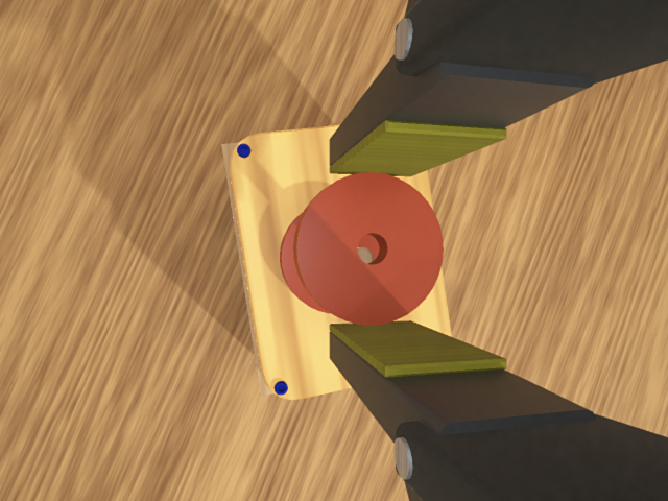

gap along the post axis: 2.1 mm
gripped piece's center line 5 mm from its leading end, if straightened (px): [371, 248]

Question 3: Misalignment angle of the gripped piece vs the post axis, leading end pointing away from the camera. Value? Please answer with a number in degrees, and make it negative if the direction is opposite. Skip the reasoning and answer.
0
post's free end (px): [363, 258]
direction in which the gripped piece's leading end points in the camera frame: [-0.21, 0.00, 0.98]
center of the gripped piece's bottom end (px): [365, 248]
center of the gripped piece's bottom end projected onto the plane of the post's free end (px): [362, 248]
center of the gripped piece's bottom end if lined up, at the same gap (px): [365, 259]
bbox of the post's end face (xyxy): [354, 249, 371, 268]
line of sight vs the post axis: 16 degrees

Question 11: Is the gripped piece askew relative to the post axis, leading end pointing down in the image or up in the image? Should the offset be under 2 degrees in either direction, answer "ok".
ok

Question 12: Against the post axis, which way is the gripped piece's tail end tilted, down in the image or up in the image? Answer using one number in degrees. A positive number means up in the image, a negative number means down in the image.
0
